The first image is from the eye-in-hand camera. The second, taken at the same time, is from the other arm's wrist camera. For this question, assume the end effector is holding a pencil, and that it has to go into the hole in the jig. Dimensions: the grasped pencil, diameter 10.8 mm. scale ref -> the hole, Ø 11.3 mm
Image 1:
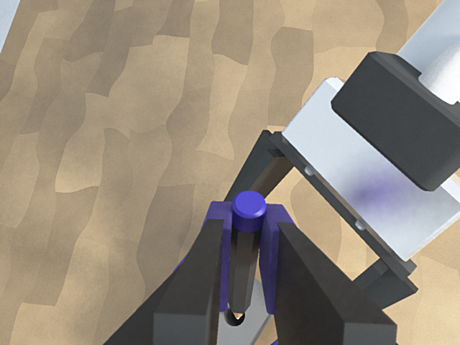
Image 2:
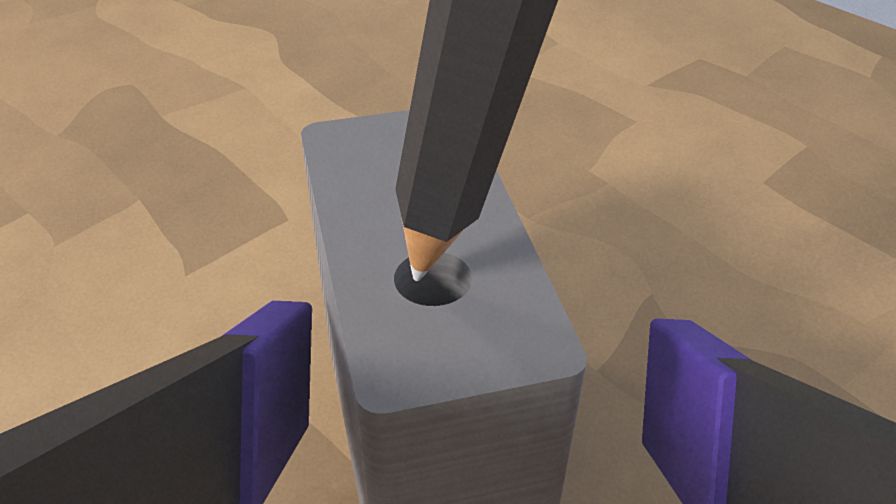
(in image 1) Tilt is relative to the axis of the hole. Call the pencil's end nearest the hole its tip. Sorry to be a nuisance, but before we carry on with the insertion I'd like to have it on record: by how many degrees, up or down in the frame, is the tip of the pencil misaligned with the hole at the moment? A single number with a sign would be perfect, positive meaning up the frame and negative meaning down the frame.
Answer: -18°
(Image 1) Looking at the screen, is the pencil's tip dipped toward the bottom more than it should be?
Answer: Yes
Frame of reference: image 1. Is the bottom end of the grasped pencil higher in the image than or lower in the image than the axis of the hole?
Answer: Lower
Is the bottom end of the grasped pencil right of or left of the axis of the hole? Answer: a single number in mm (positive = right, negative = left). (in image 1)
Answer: +2
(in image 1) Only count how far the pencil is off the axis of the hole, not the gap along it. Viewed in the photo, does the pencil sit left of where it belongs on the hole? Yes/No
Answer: No
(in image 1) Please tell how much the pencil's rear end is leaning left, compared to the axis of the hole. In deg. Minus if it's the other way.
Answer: -8
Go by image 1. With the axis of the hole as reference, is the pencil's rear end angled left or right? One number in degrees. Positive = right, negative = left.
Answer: +8
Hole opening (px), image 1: (234, 314)
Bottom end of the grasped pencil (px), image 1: (237, 318)
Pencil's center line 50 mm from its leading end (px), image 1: (241, 277)
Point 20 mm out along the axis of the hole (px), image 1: (229, 314)
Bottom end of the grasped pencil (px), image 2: (417, 277)
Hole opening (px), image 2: (433, 277)
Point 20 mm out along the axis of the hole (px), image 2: (432, 165)
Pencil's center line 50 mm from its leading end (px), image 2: (484, 27)
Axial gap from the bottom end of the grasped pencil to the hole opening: 0 mm
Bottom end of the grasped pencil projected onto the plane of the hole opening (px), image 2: (417, 279)
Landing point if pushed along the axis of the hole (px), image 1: (237, 318)
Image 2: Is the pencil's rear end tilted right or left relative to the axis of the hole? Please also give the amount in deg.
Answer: Right, 8°
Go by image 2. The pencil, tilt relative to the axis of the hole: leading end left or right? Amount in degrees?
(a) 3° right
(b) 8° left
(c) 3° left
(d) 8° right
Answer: b
